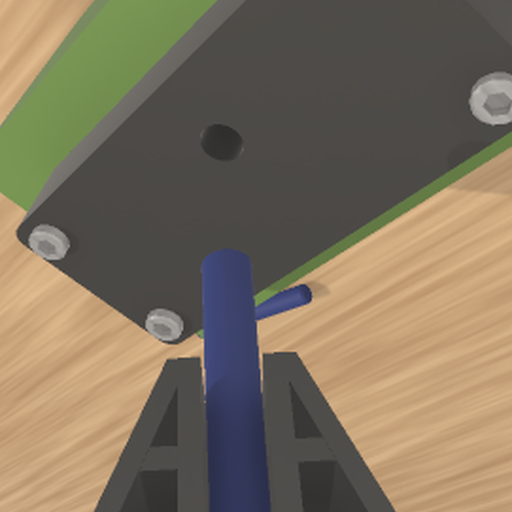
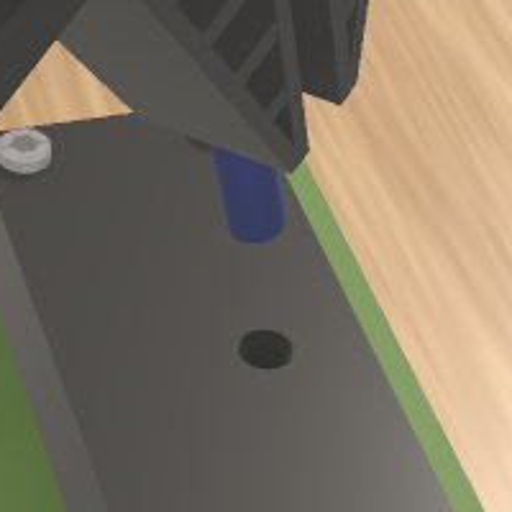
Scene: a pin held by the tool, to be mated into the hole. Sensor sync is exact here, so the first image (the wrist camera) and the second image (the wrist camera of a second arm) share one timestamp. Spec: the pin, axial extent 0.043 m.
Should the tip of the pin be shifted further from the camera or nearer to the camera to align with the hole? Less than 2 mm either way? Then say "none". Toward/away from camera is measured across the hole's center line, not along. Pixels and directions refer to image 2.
further
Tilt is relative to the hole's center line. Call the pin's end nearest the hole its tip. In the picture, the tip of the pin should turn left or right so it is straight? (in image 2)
left
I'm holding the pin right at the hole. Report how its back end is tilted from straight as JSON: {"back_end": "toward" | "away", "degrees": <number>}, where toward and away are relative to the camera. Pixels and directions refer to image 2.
{"back_end": "toward", "degrees": 12}
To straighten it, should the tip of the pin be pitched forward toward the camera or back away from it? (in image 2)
The tip should be pitched forward toward the camera.
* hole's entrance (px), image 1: [221, 143]
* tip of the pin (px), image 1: [226, 261]
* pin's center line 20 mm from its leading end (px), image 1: [234, 401]
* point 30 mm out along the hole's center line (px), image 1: [162, 289]
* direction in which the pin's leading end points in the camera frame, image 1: [-0.05, -0.75, 0.66]
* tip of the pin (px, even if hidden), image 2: [257, 224]
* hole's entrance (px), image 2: [265, 349]
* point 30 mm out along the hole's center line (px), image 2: [294, 147]
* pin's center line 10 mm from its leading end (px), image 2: [245, 165]
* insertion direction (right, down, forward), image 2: [-0.03, 0.68, 0.73]
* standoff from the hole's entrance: 24 mm
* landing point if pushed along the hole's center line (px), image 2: [236, 380]
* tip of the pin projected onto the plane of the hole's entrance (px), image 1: [264, 148]
